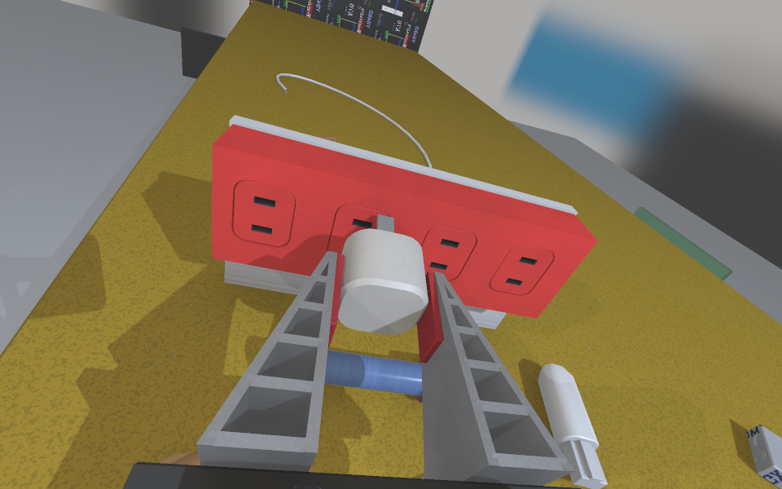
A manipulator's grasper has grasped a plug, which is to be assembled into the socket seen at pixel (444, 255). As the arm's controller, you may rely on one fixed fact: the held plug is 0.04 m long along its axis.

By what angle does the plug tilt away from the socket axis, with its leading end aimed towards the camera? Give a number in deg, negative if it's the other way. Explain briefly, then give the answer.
If it were straight, the plug would be seen about 34° from end-on
It's seen about 41° from end-on
Its rear end leans 41 - 34 = 7° away from the camera, so its leading end points towards the camera
So: 7

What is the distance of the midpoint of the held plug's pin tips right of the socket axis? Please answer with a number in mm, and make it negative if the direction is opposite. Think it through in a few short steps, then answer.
Leading end at [380, 228], socket at [444, 255]
Gap along the axis ≈ 1.0 mm
Pushed straight in, it lands at [380, 227]
Its miss has a component of 57.8 px left
Scale that way ≈ 2.44 px/mm
Offset = 57.8 / 2.44 = 23.7 mm
So: -23.7

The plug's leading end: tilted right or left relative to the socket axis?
Right

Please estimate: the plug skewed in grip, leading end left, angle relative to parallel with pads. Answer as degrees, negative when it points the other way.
0

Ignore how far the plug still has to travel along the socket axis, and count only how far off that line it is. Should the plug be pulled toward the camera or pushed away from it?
pushed

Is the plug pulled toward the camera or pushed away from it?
pulled
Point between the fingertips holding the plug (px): [381, 276]
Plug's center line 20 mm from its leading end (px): [380, 265]
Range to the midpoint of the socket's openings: 15.0 cm
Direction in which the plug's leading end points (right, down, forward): [-0.02, -0.68, 0.73]
